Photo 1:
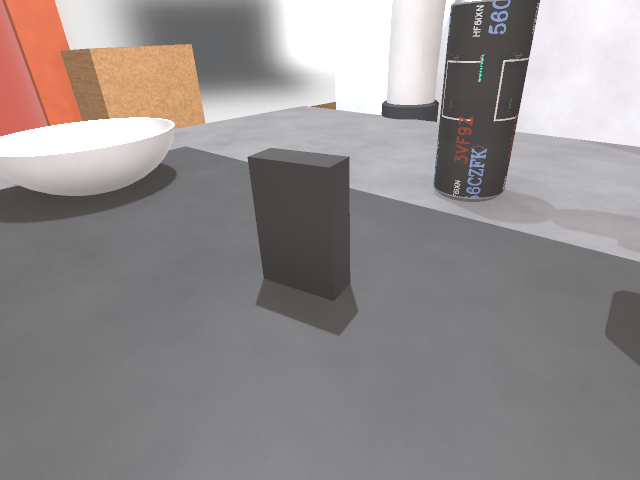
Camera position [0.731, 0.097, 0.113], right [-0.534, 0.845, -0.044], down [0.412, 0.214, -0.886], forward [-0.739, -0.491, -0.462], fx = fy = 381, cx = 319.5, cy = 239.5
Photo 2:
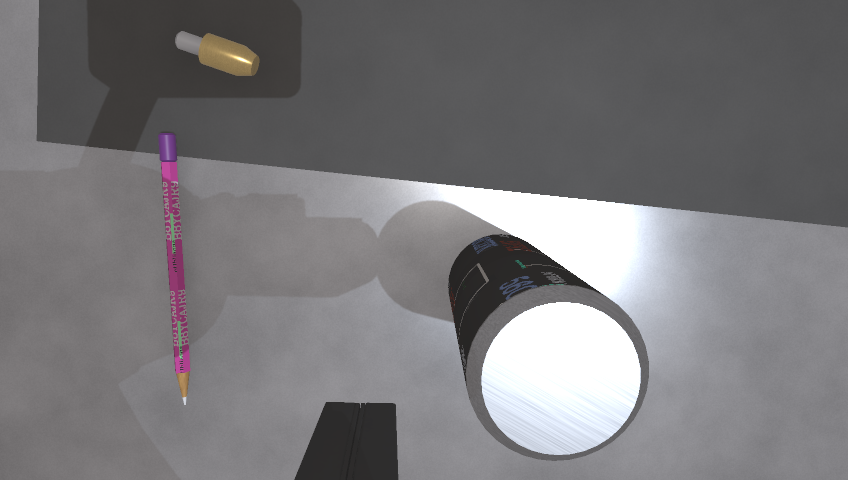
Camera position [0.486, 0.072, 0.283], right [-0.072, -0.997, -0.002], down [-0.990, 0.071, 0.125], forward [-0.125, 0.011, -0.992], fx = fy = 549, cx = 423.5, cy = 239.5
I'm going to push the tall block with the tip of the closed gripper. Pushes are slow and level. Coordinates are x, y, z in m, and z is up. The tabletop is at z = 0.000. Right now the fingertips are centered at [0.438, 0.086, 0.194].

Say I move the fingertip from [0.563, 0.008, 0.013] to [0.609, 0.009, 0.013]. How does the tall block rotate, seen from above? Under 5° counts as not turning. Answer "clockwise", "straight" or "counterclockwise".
clockwise
